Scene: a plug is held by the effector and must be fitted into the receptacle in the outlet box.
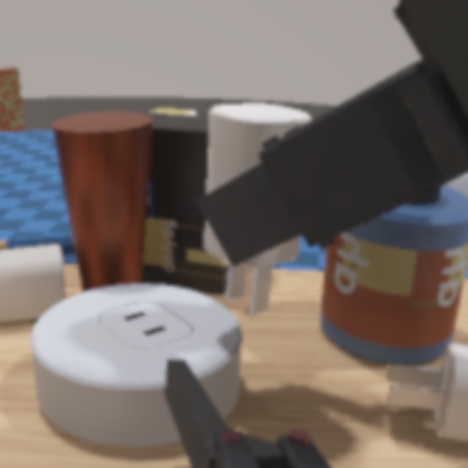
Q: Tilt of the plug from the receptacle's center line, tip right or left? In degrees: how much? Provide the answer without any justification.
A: 3° left
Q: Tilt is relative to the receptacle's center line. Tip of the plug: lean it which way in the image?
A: Right
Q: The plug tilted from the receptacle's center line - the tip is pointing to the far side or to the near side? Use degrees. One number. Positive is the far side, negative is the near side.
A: -1
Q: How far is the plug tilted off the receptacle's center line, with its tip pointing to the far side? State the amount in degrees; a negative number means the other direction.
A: -1
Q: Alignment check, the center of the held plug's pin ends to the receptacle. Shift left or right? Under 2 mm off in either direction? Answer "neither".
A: Left
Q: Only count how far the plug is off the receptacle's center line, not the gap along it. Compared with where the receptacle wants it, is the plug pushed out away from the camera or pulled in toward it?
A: Pulled in
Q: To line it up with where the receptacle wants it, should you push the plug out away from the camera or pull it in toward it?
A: Push out
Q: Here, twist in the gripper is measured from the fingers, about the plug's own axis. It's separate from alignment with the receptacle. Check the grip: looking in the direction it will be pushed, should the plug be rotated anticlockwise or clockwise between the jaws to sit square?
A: It should be rotated anticlockwise between the jaws.
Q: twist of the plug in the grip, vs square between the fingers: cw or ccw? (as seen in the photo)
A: cw
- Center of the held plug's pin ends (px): (246, 305)
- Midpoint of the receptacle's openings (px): (144, 323)
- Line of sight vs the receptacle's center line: 62°
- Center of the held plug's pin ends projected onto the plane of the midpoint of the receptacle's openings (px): (245, 329)
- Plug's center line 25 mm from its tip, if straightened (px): (249, 233)
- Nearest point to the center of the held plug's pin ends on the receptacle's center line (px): (143, 299)
